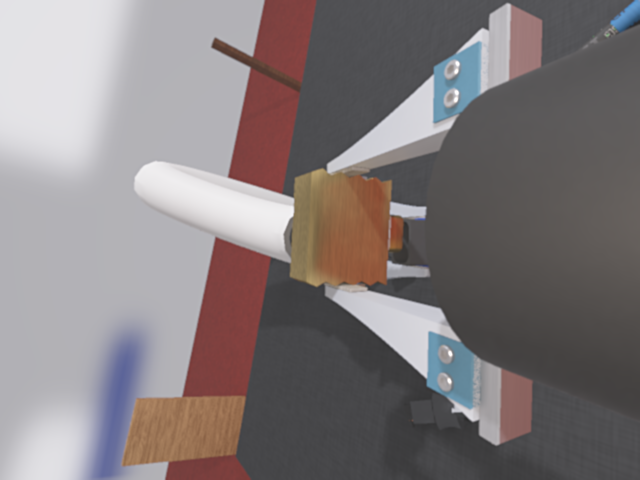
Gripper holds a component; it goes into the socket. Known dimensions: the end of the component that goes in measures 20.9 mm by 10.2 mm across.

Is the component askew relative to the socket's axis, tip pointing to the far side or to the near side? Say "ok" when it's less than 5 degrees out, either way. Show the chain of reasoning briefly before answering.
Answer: If it were straight, the component would be seen about 50° from end-on
It's seen about 50° from end-on
Its back end leans 50 - 50 = 0°
=> ok

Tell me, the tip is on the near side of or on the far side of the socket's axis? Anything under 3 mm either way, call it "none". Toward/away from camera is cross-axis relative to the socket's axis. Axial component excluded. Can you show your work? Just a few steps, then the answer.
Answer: Tip at (397, 233), socket at (400, 242)
Gap along the axis ≈ 4.5 mm
Pushed straight in, it lands at (403, 234)
Its miss has a component of 2.3 px to the near side
Scale that way ≈ 1.17 px/mm
Offset = 2.3 / 1.17 = 2.0 mm
=> none

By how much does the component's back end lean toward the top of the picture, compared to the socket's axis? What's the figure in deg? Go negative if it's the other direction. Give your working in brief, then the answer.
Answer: Tip at (397, 233)
50 mm back along its center line: (318, 228)
If it were straight, that would be at (318, 232)
The difference has a component of 3.9 px toward the top of the picture
At about 2.01 px/mm, that's 3.9 / 2.01 = 1.9 mm
Its back end leans asin(1.9 / 50) = 2° that way, so its tip points toward the bottom of the picture
=> 2

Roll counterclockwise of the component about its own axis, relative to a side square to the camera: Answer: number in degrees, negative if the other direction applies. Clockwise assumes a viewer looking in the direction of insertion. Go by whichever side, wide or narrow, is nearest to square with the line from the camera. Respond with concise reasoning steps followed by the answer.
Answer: Across its tip, its midline runs from (396, 251) to (397, 216)
Square to the camera, that would run from (395, 251) to (398, 216)
So it's rolled about 2° counterclockwise
=> 2
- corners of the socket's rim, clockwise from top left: (393, 221), (409, 221), (408, 263), (393, 261)
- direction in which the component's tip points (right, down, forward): [0.88, 0.04, 0.47]
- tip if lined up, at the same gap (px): (394, 242)
